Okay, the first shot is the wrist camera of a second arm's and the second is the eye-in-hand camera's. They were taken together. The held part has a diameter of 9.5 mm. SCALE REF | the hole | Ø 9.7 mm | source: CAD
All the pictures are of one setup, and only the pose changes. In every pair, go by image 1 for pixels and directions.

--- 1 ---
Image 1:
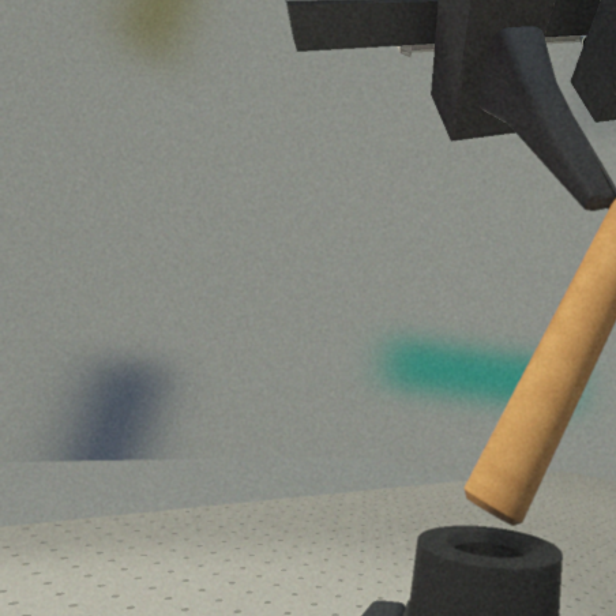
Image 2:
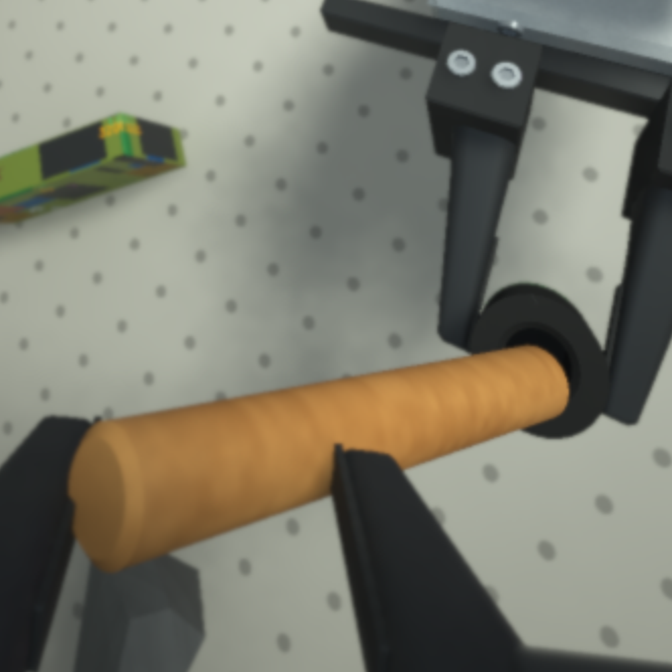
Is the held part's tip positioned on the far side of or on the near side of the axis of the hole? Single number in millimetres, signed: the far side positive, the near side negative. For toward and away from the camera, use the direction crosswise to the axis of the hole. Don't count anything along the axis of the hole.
+1.6
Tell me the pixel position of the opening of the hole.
(489, 543)
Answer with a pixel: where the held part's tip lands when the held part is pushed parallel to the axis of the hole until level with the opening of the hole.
(486, 540)
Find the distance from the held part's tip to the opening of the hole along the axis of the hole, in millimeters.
3.7 mm

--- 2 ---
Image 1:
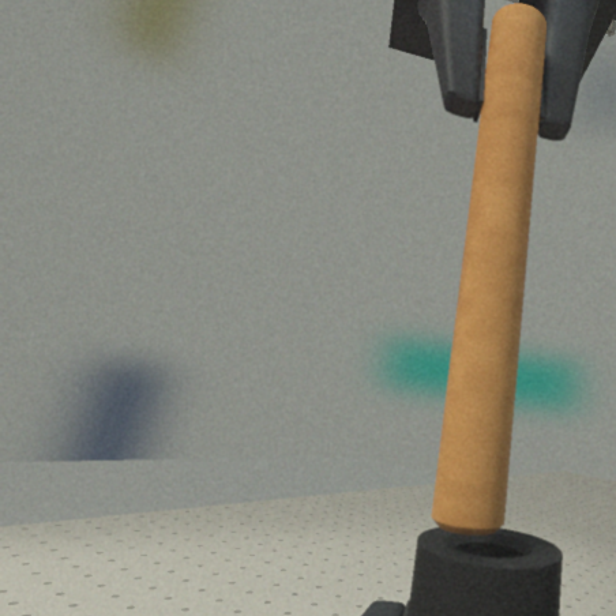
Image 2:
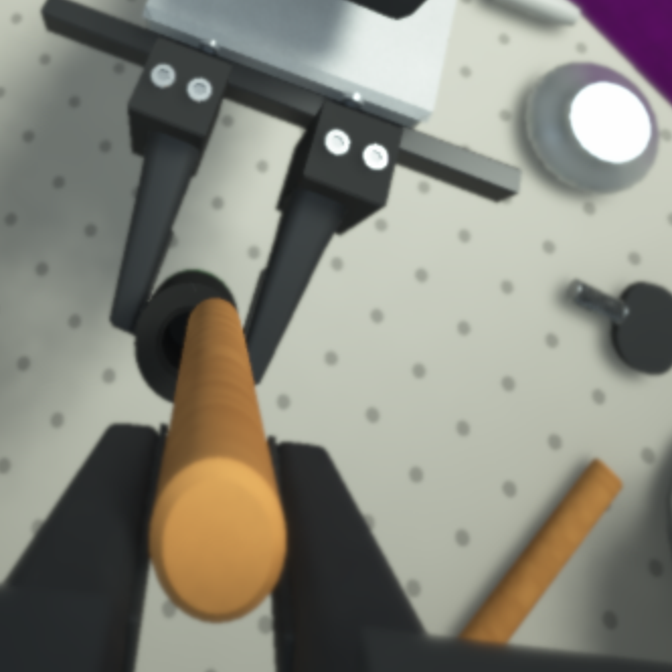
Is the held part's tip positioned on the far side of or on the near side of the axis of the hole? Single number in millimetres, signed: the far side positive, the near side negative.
-4.5
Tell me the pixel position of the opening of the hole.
(489, 543)
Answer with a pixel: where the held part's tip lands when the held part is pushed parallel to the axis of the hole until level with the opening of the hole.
(464, 551)
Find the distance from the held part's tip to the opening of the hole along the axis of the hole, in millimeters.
2.8 mm

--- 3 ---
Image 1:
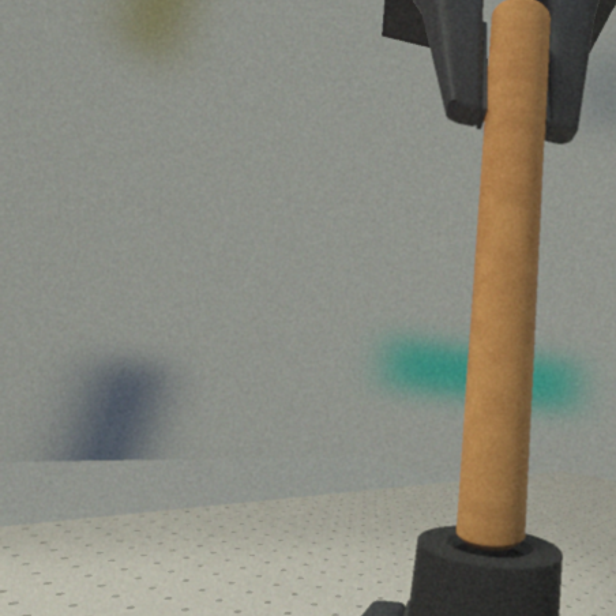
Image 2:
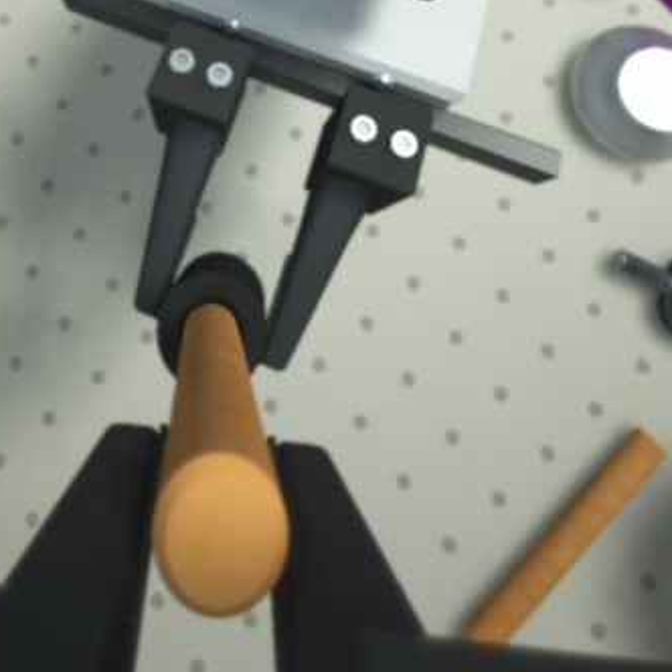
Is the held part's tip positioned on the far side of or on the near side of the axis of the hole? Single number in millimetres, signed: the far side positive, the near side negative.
0.0
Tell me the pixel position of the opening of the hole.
(489, 543)
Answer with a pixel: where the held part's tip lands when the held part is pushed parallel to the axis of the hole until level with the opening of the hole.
(489, 544)
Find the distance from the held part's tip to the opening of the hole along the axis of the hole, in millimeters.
0.6 mm

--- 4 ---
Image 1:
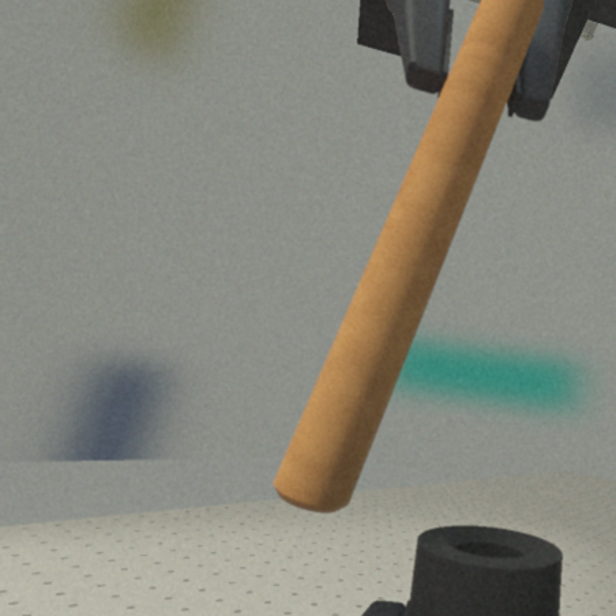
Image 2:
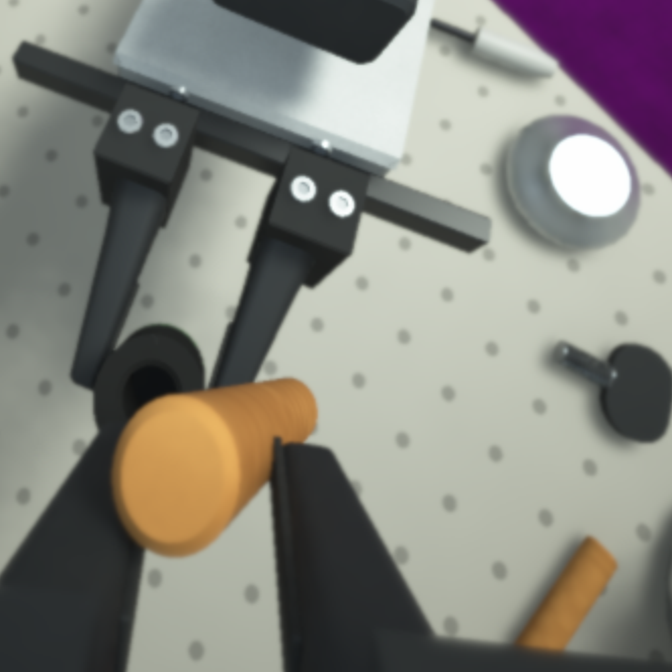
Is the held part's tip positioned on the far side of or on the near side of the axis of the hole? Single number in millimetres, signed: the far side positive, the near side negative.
-4.4
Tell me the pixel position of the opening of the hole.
(489, 543)
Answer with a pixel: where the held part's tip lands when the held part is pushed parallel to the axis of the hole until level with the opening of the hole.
(301, 541)
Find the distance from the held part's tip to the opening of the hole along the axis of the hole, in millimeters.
4.7 mm

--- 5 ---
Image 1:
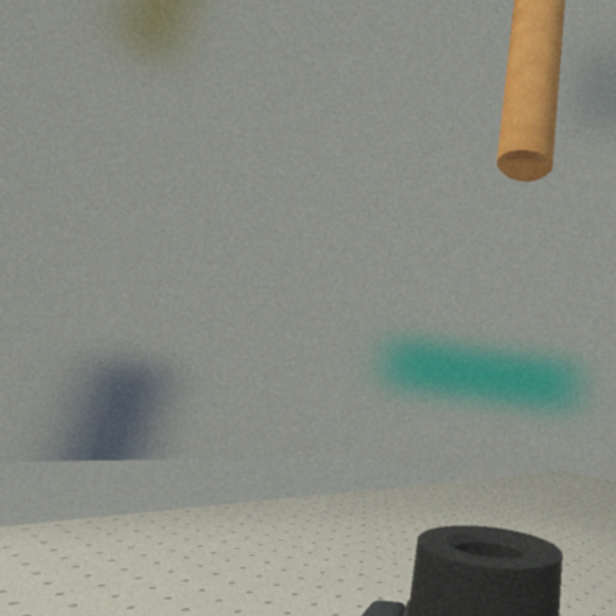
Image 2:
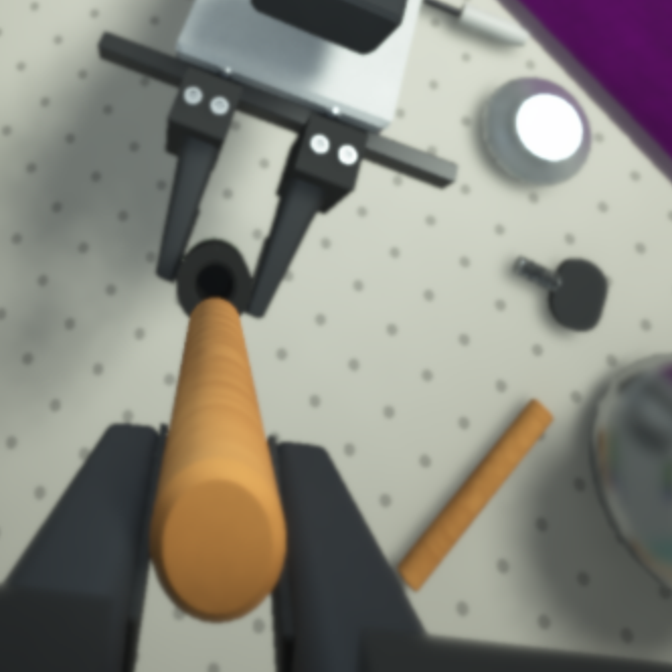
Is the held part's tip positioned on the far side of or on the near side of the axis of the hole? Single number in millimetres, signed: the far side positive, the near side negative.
0.0
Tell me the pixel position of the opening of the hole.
(489, 543)
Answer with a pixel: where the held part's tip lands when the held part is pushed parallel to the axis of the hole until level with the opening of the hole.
(489, 543)
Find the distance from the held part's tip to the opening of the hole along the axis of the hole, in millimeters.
56.7 mm

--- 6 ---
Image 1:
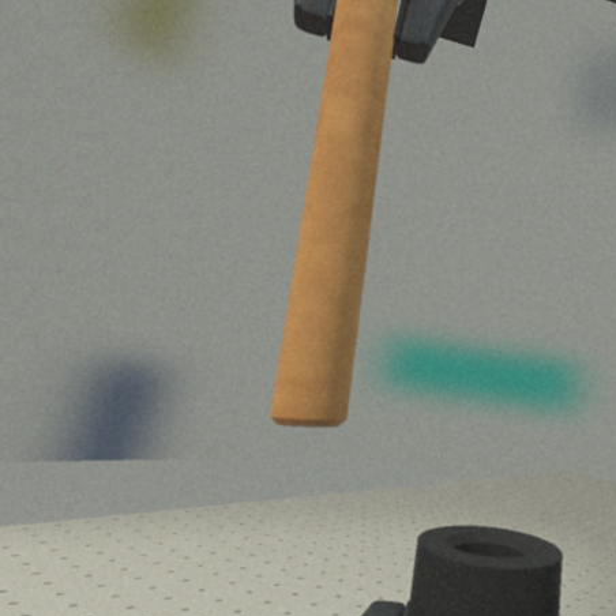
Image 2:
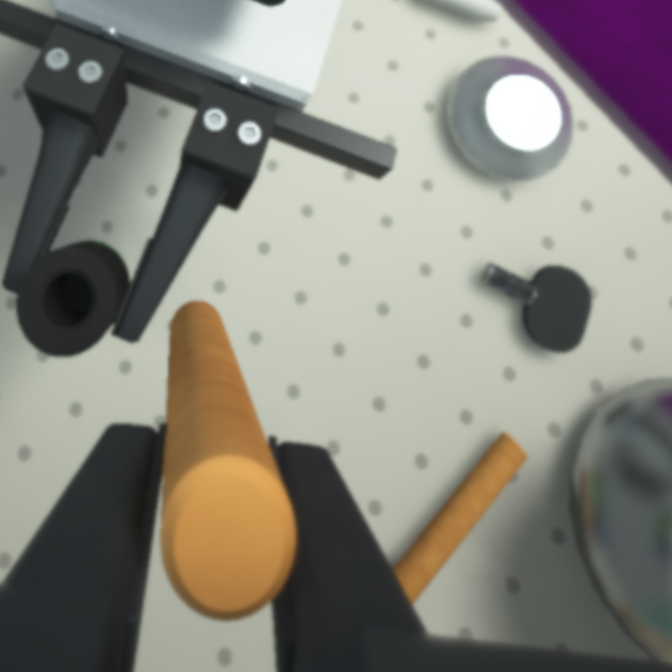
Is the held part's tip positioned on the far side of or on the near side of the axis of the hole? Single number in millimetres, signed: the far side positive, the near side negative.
-2.7
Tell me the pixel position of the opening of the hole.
(489, 543)
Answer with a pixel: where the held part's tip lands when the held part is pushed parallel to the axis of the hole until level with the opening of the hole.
(286, 537)
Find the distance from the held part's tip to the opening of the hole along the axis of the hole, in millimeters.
13.3 mm
